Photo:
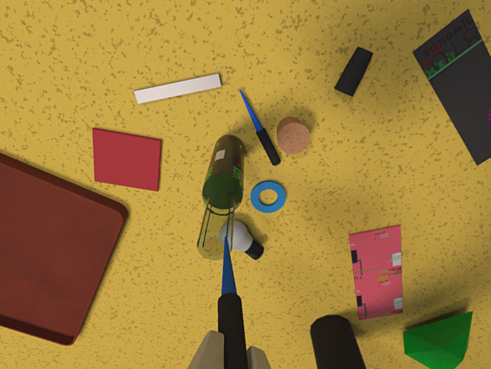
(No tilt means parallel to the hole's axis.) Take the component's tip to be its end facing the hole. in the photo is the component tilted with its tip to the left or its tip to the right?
left

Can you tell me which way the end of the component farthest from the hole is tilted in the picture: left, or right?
Right

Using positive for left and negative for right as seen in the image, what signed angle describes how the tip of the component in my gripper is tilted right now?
6°

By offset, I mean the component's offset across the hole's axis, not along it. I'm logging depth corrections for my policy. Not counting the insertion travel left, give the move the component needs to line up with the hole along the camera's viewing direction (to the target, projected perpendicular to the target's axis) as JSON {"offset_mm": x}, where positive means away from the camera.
{"offset_mm": 7.7}

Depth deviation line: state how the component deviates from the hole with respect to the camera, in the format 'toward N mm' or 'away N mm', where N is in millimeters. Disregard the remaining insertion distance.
toward 7.7 mm

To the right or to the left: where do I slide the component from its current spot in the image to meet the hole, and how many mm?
To the left, 5.0 mm

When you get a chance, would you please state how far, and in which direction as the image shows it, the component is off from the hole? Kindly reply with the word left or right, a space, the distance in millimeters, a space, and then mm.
right 5.0 mm
